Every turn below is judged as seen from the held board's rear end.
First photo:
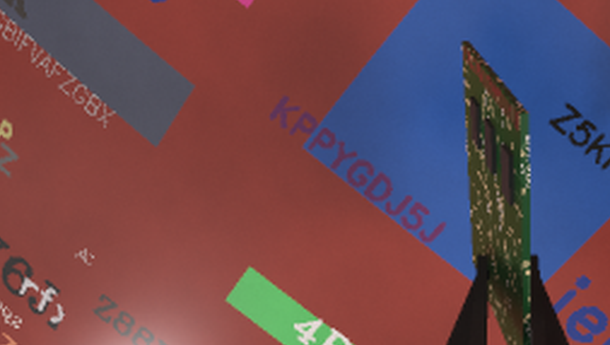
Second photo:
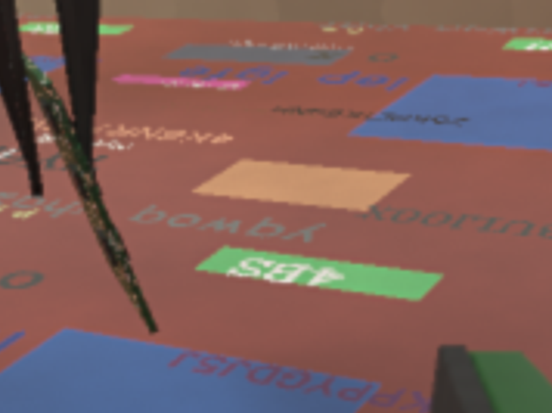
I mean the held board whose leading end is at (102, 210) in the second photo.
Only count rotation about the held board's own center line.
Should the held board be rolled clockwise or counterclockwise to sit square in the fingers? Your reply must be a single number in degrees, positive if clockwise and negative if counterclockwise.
-15

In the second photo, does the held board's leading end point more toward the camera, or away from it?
Toward
